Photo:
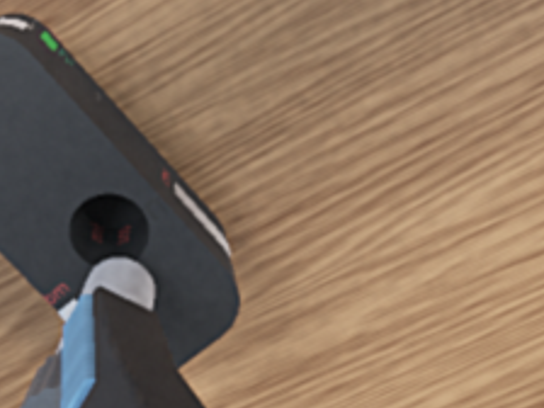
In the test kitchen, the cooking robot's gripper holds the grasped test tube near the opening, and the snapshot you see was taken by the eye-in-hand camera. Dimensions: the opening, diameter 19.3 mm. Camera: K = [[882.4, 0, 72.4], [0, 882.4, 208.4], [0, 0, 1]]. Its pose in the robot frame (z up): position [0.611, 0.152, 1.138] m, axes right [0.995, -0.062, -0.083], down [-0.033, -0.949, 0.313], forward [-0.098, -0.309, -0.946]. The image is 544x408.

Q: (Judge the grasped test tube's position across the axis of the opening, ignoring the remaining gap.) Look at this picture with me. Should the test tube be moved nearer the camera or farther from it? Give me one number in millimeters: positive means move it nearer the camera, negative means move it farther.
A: +12.1 mm
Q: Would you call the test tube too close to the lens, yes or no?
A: No
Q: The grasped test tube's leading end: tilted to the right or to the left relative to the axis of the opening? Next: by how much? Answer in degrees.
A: right, 5.4°
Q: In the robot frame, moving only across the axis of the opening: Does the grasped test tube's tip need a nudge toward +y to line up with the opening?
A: yes
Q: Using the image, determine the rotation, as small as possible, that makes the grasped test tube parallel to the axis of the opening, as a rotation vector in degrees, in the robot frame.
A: [1, 5, 0]
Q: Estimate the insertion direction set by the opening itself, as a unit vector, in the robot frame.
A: [0.00, 0.00, -1.00]
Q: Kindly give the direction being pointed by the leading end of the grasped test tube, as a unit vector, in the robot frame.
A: [0.09, -0.02, -1.00]
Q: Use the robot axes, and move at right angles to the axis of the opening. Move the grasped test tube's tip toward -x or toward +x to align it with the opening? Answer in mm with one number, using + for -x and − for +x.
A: +2.4
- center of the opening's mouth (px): (109, 231)
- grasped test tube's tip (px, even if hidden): (120, 288)
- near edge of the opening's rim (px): (112, 193)
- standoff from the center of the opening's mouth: 5.0 mm
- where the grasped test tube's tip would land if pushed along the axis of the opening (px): (121, 280)
